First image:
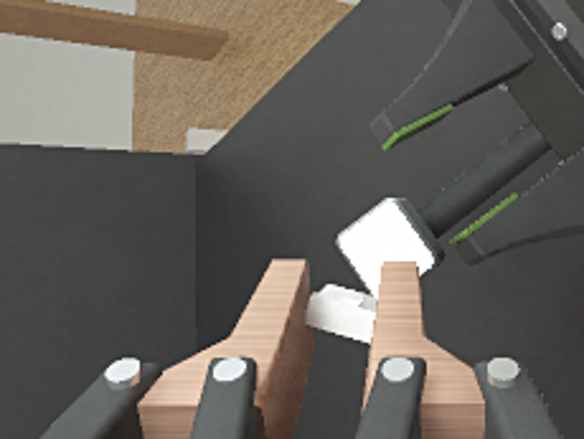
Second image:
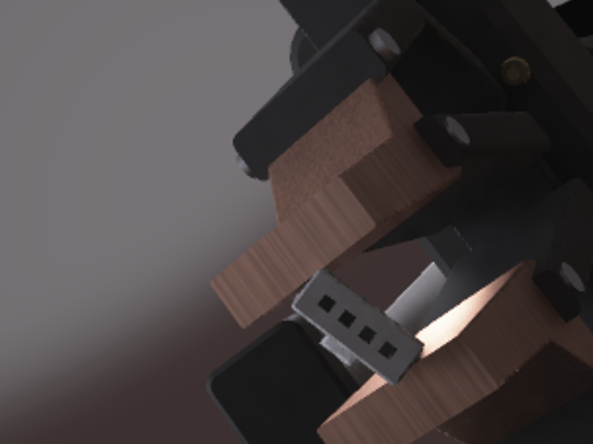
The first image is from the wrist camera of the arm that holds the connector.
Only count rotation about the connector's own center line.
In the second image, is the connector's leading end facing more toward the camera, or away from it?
Toward
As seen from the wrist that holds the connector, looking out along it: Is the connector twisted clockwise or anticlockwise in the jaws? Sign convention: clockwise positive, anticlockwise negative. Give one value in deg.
16
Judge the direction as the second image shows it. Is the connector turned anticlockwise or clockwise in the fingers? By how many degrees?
16° anticlockwise
